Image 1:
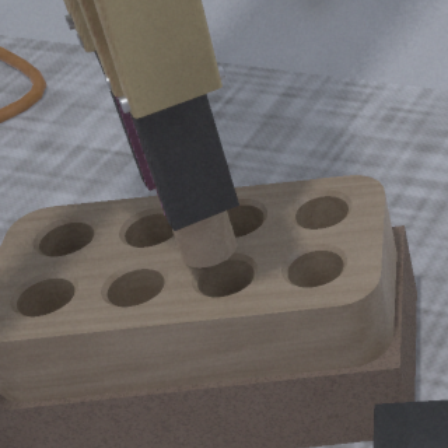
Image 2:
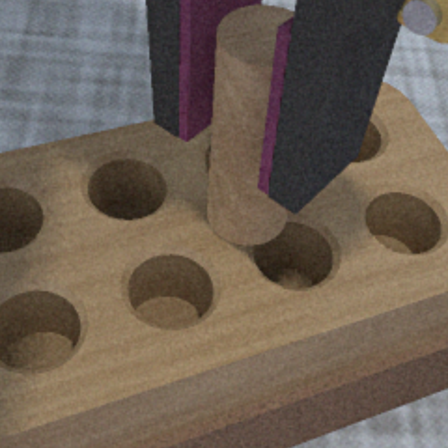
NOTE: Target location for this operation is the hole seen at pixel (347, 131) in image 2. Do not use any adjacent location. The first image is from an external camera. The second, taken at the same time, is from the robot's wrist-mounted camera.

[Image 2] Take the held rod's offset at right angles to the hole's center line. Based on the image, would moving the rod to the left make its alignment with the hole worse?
Yes
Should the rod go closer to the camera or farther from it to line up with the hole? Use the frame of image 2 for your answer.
Farther
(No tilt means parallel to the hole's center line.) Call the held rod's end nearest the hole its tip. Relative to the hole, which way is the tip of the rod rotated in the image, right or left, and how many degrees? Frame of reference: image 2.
Right, 4 degrees
